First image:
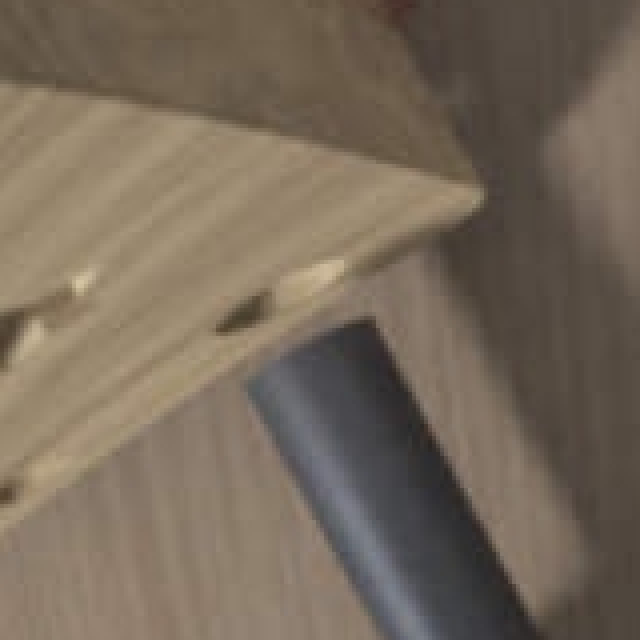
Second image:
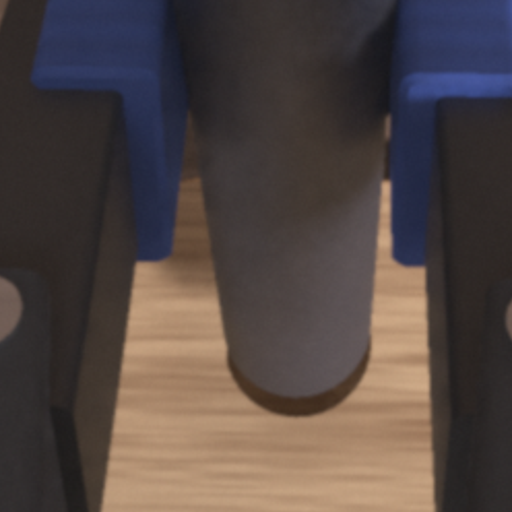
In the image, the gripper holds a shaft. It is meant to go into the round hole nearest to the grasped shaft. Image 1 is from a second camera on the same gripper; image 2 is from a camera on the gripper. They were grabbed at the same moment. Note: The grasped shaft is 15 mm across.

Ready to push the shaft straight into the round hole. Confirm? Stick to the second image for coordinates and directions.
Yes. It's lined up and straight, so push it straight in.
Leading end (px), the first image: (308, 352)
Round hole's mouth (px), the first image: (280, 298)
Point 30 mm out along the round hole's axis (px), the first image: (414, 550)
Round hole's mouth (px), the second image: (298, 341)
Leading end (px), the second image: (297, 320)
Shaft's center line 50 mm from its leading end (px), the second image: (289, 102)
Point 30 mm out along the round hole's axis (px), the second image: (294, 233)
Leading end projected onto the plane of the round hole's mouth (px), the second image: (297, 341)
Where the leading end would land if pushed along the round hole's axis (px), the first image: (280, 298)
